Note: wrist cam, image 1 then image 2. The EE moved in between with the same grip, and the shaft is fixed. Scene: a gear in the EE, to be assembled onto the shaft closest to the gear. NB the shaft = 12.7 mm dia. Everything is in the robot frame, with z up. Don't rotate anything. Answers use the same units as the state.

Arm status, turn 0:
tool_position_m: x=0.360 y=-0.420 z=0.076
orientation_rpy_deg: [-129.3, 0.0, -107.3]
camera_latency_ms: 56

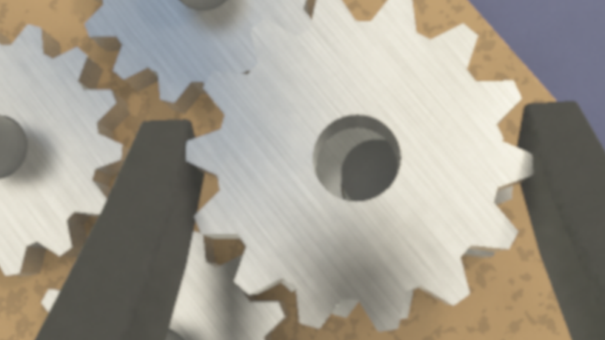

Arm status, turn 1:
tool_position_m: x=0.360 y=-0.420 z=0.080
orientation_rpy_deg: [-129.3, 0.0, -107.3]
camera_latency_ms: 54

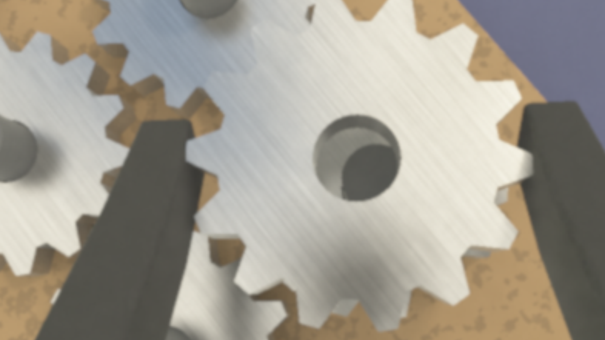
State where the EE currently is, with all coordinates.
x=0.360 y=-0.420 z=0.080
